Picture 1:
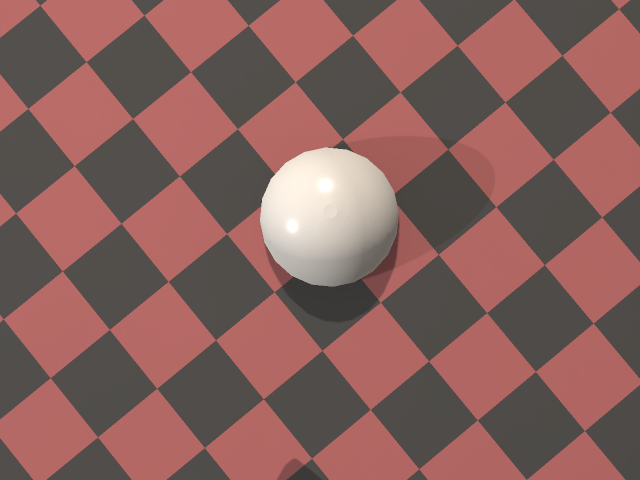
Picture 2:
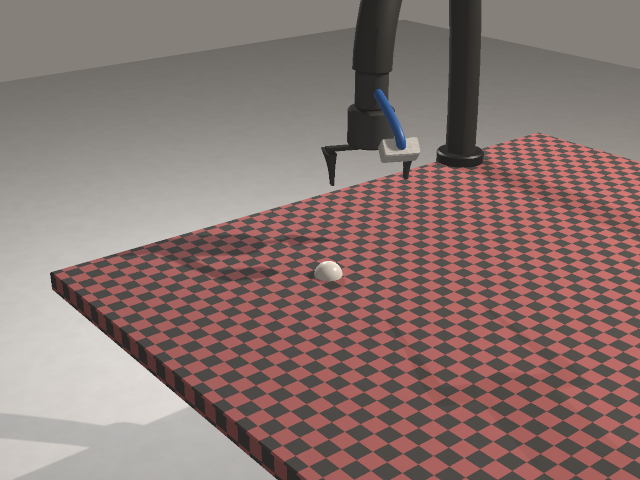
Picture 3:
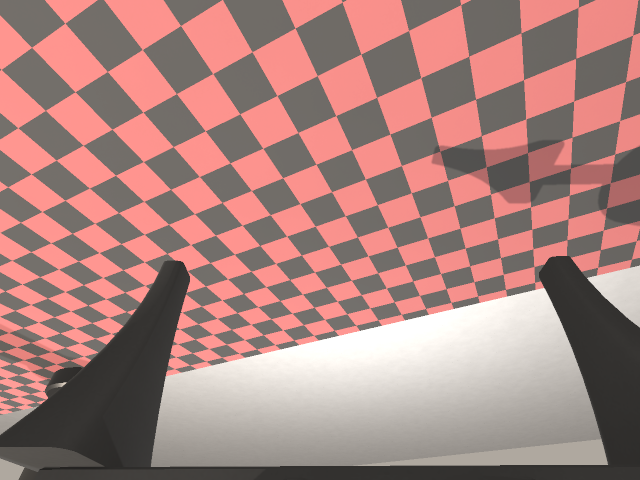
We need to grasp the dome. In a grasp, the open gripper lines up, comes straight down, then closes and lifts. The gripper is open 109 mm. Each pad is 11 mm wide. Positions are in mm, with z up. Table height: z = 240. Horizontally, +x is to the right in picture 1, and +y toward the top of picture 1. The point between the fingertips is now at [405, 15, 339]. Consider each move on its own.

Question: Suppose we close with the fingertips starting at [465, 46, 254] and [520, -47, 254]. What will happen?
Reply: A finger hits the dome on the way in.

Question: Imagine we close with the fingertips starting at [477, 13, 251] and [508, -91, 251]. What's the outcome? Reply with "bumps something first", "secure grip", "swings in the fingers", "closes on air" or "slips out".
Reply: closes on air

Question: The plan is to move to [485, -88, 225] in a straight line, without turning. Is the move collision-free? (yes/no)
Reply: no
